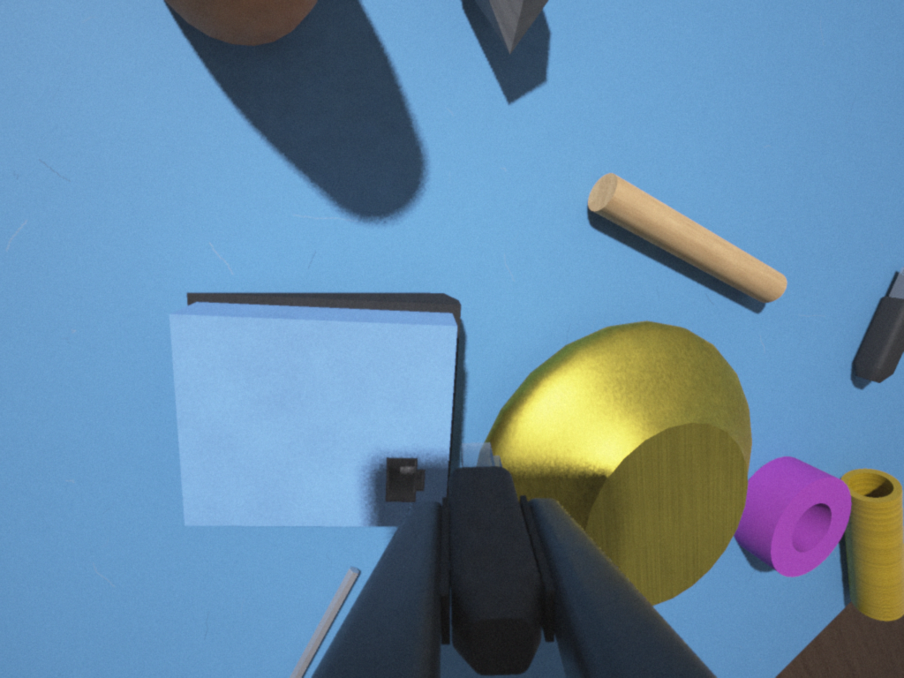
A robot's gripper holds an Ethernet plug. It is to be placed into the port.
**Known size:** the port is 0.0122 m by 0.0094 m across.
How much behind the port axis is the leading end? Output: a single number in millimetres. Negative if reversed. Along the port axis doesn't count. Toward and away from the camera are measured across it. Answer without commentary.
-11.2

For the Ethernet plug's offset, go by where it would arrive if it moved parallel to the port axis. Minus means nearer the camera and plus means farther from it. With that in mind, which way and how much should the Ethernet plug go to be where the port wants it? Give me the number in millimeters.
+11.2 mm

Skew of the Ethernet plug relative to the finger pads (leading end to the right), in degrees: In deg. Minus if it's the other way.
0

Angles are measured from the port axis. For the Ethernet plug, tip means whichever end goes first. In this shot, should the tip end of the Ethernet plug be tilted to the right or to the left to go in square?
It should be tilted to the left.

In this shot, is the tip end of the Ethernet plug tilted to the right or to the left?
It's tilted to the right.

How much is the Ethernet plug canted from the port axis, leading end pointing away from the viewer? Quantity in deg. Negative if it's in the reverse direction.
3

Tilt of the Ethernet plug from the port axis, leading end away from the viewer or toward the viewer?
Away

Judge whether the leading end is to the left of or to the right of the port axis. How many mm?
Right, 18.9 mm

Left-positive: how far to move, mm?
18.9 mm

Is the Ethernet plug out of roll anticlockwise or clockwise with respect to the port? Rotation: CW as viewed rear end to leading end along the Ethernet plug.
Anticlockwise

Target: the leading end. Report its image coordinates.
[476, 465]

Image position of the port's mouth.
[401, 480]

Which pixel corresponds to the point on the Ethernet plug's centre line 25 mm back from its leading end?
[484, 524]

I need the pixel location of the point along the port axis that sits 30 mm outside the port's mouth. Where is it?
[399, 551]

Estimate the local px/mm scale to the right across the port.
3.7

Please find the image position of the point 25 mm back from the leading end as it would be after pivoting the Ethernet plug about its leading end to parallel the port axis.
[492, 530]

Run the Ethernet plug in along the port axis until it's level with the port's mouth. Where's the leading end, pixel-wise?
[467, 434]

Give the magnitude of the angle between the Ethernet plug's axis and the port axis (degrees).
5 deg
